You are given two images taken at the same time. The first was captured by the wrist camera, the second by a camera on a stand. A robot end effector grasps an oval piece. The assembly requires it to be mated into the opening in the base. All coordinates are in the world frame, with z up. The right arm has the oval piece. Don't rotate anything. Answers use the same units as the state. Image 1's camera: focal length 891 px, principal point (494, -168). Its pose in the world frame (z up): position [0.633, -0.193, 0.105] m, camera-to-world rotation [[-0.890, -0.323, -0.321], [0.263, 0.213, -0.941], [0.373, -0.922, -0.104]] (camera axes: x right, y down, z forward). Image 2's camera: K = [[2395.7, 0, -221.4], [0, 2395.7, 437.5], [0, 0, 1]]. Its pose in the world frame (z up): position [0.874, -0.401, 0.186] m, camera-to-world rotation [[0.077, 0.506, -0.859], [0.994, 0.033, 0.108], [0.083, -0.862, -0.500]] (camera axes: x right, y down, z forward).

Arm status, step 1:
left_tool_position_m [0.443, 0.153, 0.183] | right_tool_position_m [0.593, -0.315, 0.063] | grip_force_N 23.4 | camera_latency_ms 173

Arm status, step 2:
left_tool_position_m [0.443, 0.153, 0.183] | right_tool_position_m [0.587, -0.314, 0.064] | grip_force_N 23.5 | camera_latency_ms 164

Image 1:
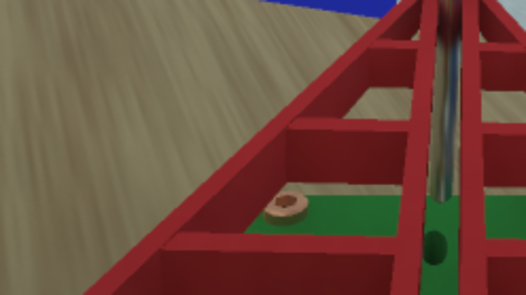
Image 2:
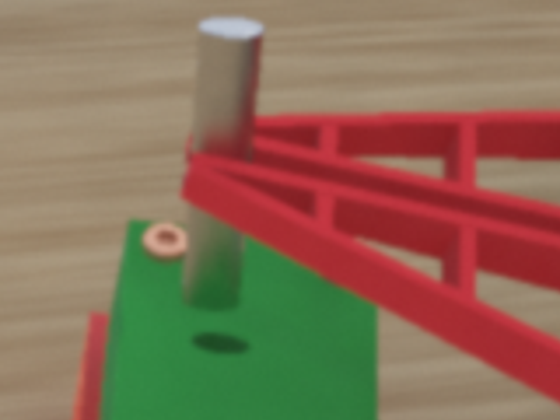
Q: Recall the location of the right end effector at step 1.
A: [0.593, -0.315, 0.063]
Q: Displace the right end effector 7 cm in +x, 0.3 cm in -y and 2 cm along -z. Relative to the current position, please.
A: [0.070, -0.003, -0.020]
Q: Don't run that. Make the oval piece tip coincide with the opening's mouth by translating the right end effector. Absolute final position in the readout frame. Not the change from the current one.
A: [0.586, -0.311, 0.057]
